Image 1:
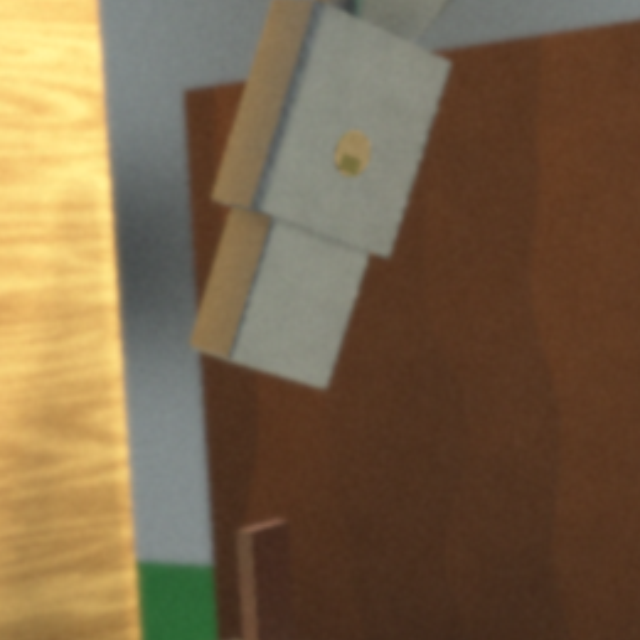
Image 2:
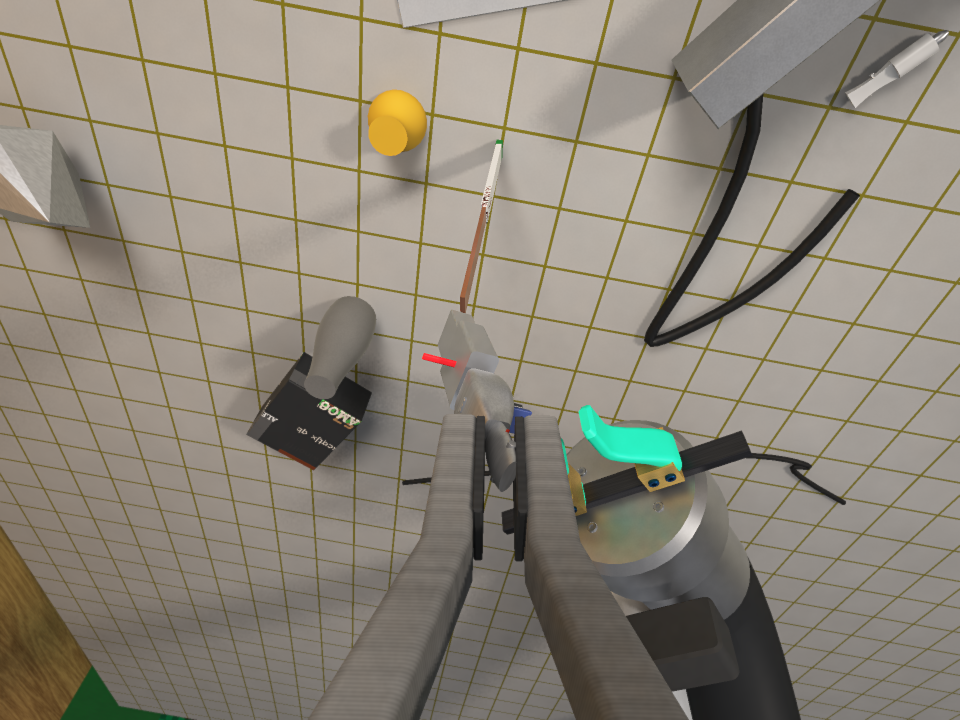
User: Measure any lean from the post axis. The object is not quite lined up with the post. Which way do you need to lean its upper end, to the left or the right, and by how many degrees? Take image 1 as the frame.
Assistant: To the left, 21°
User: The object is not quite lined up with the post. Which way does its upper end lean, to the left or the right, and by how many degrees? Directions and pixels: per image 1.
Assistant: To the right, 21°
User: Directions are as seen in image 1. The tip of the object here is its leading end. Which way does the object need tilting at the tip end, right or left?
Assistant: Right
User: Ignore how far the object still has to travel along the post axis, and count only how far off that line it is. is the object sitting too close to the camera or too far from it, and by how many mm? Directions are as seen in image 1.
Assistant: too far from the camera, 1.5 mm
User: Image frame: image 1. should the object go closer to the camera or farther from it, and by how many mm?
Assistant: closer to the camera, 1.5 mm
